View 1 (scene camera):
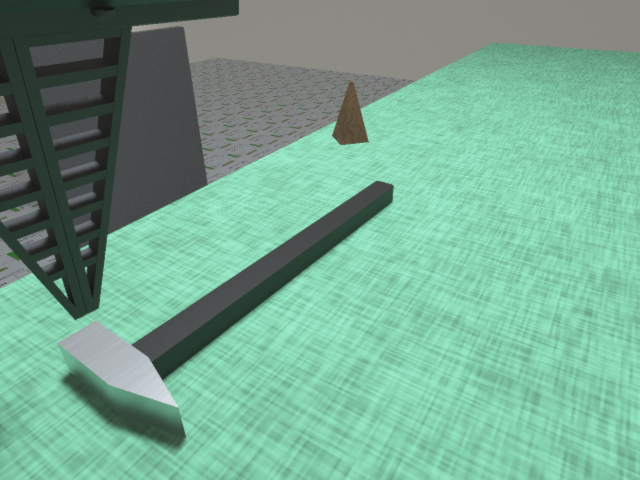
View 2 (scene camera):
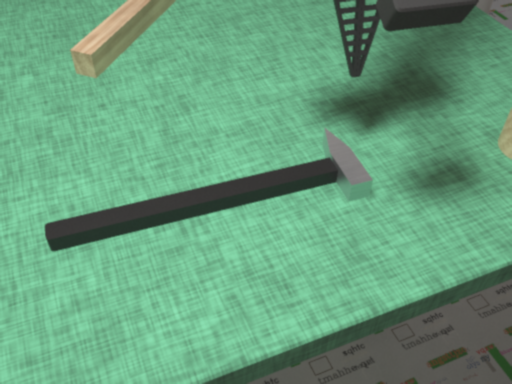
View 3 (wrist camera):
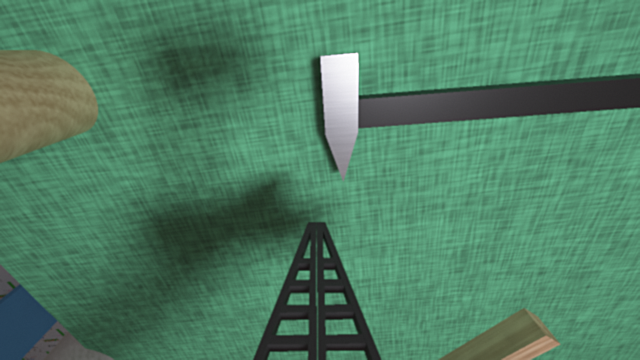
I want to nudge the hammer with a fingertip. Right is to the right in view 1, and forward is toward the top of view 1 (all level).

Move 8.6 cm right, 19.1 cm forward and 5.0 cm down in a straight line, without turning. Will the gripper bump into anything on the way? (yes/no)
no
